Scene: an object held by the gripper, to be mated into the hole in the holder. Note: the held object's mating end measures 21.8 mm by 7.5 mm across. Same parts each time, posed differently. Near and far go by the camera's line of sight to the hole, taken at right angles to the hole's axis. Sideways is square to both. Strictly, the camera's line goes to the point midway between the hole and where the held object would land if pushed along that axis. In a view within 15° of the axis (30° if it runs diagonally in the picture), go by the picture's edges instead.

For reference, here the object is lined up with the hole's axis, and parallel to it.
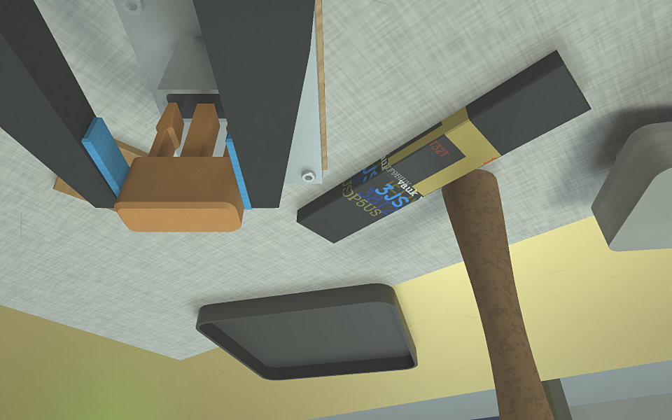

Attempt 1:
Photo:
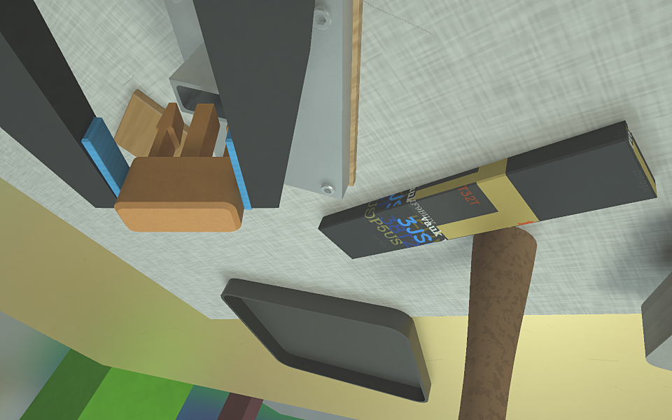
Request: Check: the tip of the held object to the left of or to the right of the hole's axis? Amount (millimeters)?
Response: 0.1 mm left
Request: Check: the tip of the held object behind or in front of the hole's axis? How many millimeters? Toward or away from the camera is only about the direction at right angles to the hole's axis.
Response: 0.3 mm behind
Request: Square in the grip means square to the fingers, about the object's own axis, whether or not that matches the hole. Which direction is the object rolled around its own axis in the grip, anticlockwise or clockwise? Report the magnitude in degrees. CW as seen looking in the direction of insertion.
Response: 0°
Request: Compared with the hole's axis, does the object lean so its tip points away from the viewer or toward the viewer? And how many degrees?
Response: 13° away
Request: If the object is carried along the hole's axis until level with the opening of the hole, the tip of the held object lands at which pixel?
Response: [215, 105]

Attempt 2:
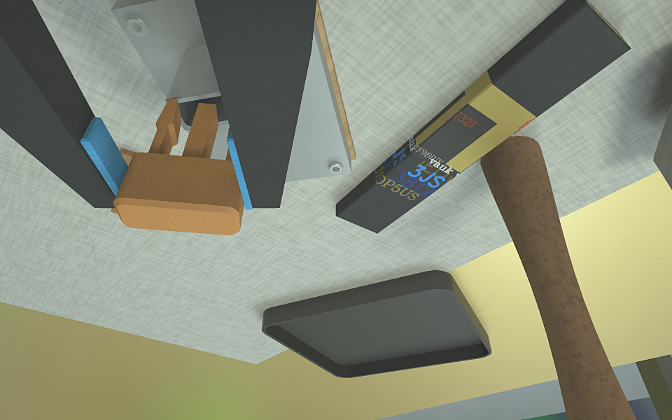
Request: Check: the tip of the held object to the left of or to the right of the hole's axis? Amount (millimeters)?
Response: 1.8 mm left
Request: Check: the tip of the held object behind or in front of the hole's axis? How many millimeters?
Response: 2.3 mm in front
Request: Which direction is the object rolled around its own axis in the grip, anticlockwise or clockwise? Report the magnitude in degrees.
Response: 8° clockwise
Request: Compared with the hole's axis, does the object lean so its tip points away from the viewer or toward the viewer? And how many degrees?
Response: 0°
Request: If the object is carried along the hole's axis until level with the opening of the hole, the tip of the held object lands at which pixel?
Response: [212, 101]

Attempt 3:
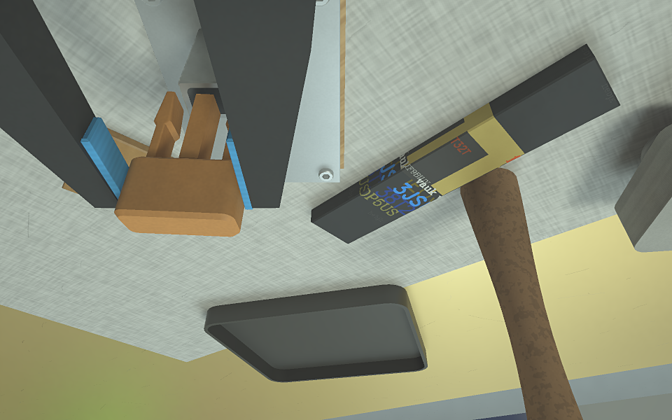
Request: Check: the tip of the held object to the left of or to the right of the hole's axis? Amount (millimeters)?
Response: 5.8 mm left
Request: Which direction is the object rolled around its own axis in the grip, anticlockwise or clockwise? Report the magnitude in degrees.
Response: 0°
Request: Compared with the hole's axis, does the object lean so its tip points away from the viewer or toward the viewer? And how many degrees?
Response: 10° toward
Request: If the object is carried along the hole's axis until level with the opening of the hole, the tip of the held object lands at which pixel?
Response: [210, 100]

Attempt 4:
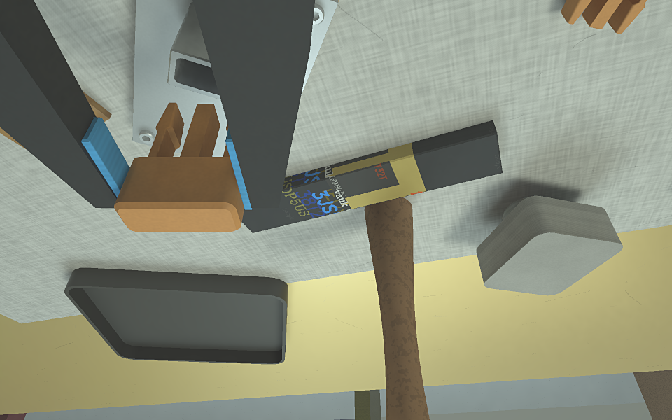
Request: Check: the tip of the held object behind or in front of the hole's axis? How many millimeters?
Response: 2.4 mm behind
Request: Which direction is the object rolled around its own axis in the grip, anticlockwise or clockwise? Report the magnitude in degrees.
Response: 0°
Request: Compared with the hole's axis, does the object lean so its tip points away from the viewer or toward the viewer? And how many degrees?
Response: 0°
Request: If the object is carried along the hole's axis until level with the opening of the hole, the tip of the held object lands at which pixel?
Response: [216, 89]

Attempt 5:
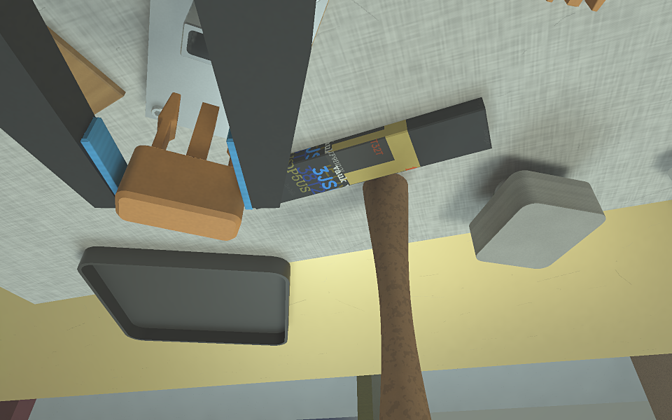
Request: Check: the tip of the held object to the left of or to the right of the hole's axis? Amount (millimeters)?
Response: 0.3 mm right
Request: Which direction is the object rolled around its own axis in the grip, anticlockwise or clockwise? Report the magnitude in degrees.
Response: 21° clockwise
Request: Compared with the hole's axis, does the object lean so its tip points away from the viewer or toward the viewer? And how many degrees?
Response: 0°
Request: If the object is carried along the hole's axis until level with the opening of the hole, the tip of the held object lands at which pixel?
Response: [226, 54]

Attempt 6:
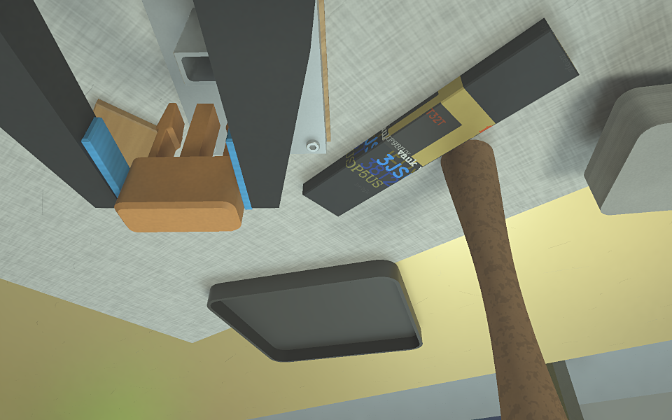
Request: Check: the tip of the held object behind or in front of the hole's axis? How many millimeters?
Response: 0.0 mm
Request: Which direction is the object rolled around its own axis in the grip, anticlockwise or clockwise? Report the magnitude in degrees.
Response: 1° anticlockwise
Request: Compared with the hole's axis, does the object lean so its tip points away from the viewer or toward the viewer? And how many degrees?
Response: 0°
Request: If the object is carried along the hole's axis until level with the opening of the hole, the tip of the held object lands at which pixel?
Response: [222, 68]

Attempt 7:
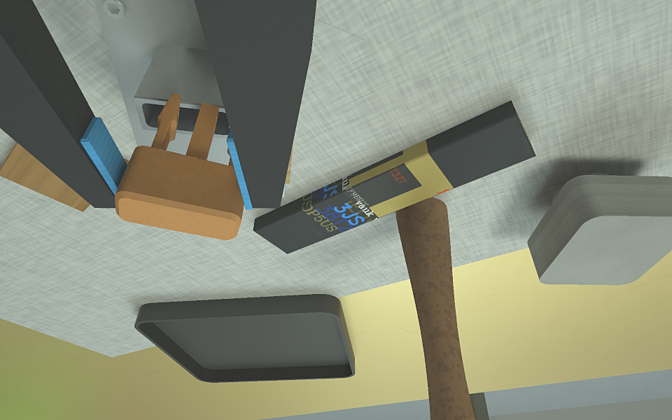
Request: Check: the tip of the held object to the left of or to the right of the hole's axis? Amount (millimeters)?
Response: 5.0 mm right
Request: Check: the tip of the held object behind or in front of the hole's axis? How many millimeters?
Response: 6.2 mm in front
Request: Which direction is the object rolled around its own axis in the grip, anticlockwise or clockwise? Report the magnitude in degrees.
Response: 20° clockwise
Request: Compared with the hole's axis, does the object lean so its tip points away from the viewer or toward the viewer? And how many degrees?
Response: 0°
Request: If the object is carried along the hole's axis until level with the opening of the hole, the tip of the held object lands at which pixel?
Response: [210, 110]
